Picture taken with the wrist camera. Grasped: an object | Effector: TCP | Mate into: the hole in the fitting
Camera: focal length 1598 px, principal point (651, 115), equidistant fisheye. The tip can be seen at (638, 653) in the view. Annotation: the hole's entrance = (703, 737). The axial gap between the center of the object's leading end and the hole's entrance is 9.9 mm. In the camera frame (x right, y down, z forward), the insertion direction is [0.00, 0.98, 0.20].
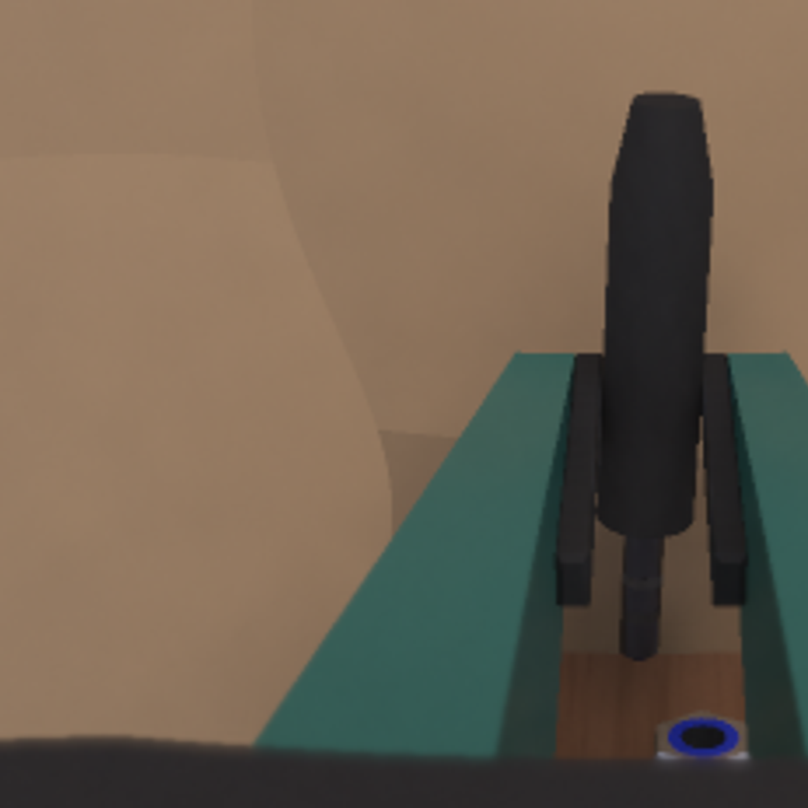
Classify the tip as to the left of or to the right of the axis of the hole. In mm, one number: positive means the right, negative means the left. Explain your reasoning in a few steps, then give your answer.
Tip at (638, 653), hole at (703, 737)
Gap along the axis ≈ 9.9 mm
Pushed straight in, it lands at (638, 744)
Its miss has a component of 64.9 px to the left
Scale that way ≈ 10.96 px/mm
Offset = 64.9 / 10.96 = 5.9 mm
Final answer: -5.9
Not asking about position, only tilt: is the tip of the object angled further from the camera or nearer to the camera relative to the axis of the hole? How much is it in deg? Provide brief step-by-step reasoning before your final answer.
If it were straight, the object would be seen about 59° from end-on
It's seen about 57° from end-on
Its back end leans 59 - 57 = 2° nearer to the camera, so its tip points further from the camera
Final answer: further, 2°
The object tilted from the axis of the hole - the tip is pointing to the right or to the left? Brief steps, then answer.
Tip at (638, 653)
50 mm back along its center line: (666, 101)
If it were straight, that would be at (636, 96)
The difference has a component of 30.3 px to the right
At about 12.79 px/mm, that's 30.3 / 12.79 = 2.4 mm
Its back end leans asin(2.4 / 50) = 3° that way, so its tip points to the left
Final answer: left
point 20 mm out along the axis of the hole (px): (706, 547)
